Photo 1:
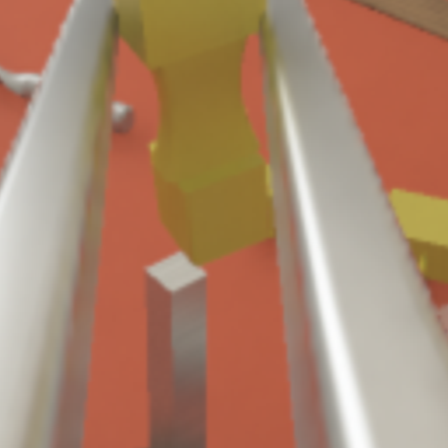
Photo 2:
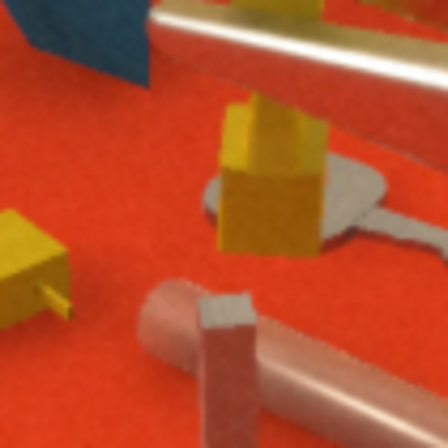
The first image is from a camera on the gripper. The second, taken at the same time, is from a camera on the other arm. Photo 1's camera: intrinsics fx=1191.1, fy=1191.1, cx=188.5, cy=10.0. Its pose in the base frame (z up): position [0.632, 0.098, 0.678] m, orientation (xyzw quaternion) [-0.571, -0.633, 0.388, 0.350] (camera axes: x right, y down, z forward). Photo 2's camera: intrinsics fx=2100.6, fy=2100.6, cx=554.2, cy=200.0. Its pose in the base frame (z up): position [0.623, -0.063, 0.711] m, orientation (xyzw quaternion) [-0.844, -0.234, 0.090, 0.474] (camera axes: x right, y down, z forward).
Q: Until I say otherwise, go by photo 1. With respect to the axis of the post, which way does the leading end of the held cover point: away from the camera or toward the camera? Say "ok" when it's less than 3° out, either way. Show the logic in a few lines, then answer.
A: If it were straight, the held cover would be seen about 53° from end-on
It's seen about 48° from end-on
Its rear end leans 53 - 48 = 5° toward the camera, so its leading end points away from the camera
Answer: away

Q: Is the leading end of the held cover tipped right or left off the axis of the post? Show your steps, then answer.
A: Leading end at (214, 228)
30 mm back along its center line: (192, 20)
If it were straight, that would be at (216, 8)
The difference has a component of 25.1 px left
At about 9.14 px/mm, that's 25.1 / 9.14 = 2.7 mm
Its rear end leans asin(2.7 / 30) = 5° that way, so its leading end points right
Answer: right

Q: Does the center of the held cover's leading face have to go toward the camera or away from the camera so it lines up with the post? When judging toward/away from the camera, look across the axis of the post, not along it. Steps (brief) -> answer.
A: Photo 1: leading end at (214, 228), post at (176, 271)
Photo 2: leading end at (272, 225), post at (226, 310)
Let g be the gap along the axis, d the offset away from photo 1's camera, and s the offset to the right in photo 1
s ≈ 4.7 mm
In photo 1 it looks 5.1 mm out along the axis: 0.77 g + 0.63 d - 0.01 s = 5.1
In photo 2 it looks 4.9 mm across the axis (right is positive): -0.86 d + 0.52 s = 4.9
Solving: g = 9.0 mm, d = -2.9 mm
Answer: away

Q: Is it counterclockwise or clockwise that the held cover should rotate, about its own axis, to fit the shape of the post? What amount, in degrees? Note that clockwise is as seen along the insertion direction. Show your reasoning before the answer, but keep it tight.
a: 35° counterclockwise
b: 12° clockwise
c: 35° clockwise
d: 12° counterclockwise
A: Across its leading end, its midline runs from (175, 243) to (252, 212)
Matched to the post, that would run from (180, 249) to (247, 207)
So it's rolled about 12° clockwise
Answer: d

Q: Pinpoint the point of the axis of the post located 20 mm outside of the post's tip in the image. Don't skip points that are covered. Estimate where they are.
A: (175, 139)

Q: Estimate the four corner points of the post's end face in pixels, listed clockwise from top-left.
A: (145, 269), (180, 251), (207, 274), (171, 292)

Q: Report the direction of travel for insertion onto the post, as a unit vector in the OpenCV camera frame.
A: [0.00, 0.89, 0.45]

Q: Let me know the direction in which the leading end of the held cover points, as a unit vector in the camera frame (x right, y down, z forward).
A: [0.09, 0.85, 0.52]

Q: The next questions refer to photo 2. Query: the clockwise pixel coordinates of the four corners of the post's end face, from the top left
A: (196, 297), (249, 292), (256, 323), (203, 328)

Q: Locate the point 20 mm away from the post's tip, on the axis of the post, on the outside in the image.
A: (223, 149)

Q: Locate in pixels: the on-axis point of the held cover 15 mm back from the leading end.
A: (276, 111)

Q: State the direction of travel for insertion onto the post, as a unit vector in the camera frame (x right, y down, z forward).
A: [-0.07, 0.84, 0.54]

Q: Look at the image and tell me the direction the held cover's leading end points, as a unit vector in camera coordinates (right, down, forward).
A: [-0.11, 0.77, 0.63]

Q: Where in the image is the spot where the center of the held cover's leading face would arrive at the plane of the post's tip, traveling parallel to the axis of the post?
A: (272, 295)

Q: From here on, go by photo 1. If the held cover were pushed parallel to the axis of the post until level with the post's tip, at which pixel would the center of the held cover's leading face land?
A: (213, 286)
